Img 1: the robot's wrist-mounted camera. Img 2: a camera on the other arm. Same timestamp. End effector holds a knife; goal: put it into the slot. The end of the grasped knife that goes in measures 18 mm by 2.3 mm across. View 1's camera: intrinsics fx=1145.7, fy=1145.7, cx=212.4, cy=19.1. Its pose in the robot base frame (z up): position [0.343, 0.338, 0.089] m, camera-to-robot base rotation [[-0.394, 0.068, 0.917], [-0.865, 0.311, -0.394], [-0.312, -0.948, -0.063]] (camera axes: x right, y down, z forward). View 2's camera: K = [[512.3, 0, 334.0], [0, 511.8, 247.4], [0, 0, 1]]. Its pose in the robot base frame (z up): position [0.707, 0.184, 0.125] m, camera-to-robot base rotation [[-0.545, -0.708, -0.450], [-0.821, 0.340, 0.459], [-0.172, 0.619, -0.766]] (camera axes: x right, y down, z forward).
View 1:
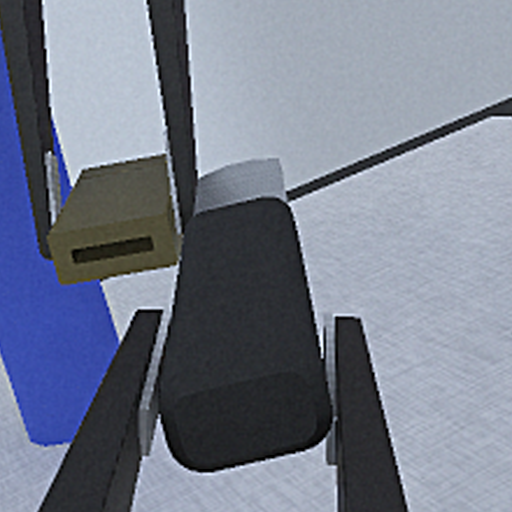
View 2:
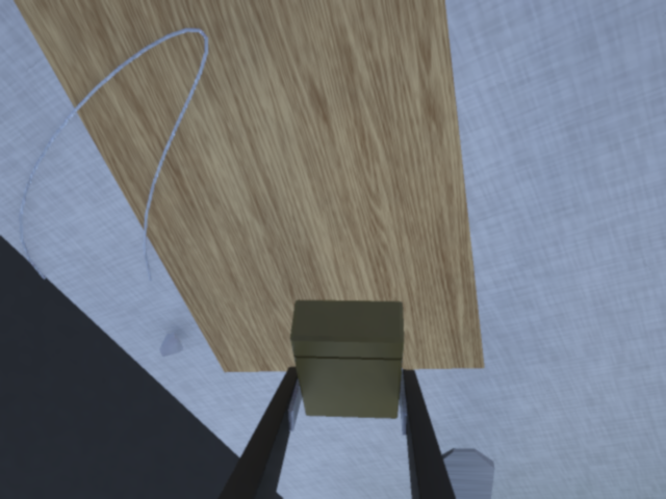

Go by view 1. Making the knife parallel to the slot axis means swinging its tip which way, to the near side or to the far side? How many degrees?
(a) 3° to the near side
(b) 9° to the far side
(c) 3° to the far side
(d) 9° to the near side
d

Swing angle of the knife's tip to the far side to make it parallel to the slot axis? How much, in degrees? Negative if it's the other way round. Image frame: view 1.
-9
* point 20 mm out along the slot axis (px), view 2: [353, 425]

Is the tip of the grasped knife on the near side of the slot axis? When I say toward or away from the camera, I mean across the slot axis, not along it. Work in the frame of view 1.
yes

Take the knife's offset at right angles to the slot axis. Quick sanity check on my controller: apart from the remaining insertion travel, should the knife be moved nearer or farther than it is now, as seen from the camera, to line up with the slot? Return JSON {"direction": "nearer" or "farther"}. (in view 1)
{"direction": "farther"}
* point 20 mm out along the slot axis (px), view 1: [97, 290]

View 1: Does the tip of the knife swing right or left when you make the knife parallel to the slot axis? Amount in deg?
1° right

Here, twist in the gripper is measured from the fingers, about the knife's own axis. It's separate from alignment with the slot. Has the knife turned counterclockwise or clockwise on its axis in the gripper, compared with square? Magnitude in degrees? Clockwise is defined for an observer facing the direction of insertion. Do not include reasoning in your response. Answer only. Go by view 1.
15° counterclockwise
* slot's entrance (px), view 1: [112, 250]

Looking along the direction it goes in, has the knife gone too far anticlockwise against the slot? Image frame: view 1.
Yes

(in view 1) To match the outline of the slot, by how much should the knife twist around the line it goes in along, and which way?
Clockwise, 2°.
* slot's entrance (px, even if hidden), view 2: [351, 397]
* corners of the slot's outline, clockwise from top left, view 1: [70, 250], [151, 235], [154, 250], [74, 264]
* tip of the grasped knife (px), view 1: [239, 165]
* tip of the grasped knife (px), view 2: [464, 450]
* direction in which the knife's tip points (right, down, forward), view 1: [0.02, -0.10, 1.00]
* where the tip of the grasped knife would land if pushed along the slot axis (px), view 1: [240, 163]

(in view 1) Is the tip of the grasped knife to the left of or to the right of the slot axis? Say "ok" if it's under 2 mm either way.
right

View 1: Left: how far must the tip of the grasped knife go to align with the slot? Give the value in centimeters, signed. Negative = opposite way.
2.2
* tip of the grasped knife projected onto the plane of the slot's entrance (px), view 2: [464, 448]

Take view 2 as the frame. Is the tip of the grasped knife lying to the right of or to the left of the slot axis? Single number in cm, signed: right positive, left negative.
3.5

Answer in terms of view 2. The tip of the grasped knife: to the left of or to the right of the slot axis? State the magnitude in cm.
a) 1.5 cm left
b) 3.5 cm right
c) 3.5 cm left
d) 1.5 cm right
b
